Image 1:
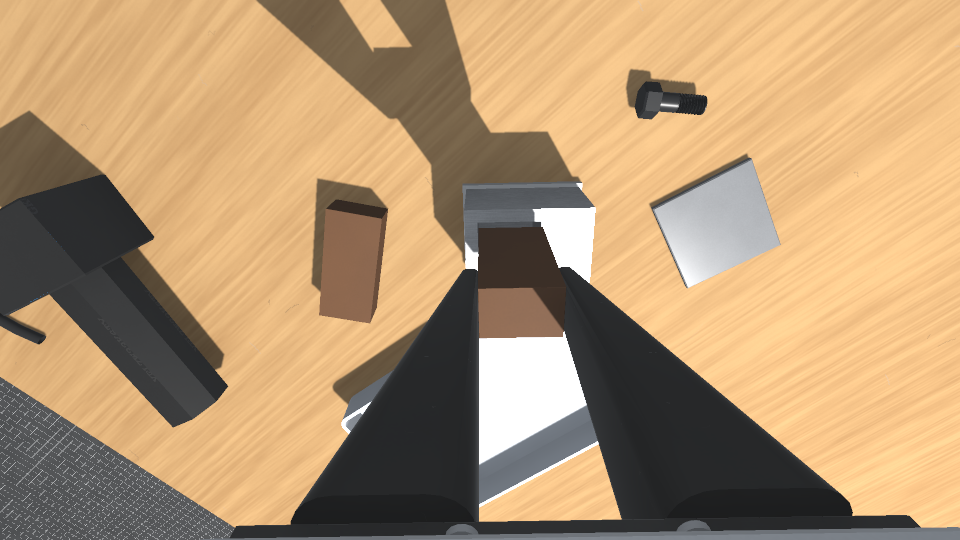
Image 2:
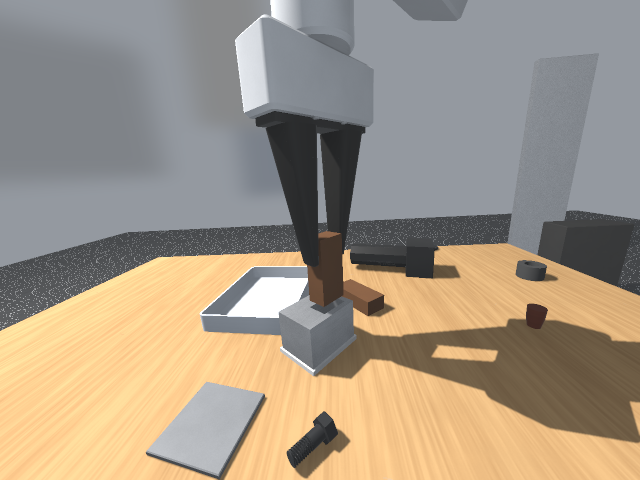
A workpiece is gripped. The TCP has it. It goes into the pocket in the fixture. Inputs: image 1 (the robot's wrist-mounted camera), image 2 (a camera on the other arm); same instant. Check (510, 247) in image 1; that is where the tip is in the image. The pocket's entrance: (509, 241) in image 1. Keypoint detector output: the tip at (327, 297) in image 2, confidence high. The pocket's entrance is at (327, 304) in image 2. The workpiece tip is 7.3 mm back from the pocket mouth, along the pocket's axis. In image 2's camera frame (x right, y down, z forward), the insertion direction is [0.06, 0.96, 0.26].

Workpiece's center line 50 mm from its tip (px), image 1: (518, 293)
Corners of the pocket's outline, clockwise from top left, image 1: (477, 222), (541, 221), (540, 260), (478, 261)
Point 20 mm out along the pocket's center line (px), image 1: (512, 257)
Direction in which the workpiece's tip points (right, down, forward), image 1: [0.00, -0.39, 0.92]
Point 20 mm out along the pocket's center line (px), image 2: (326, 286)
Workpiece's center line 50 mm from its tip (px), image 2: (324, 251)
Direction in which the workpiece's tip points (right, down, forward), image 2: [0.06, 0.96, 0.26]
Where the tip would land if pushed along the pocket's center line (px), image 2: (327, 304)
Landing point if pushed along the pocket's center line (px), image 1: (509, 241)
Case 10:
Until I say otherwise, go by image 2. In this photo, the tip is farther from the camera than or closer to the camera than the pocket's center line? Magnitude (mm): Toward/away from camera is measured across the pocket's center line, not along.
0 mm
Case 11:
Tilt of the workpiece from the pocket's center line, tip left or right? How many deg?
0°
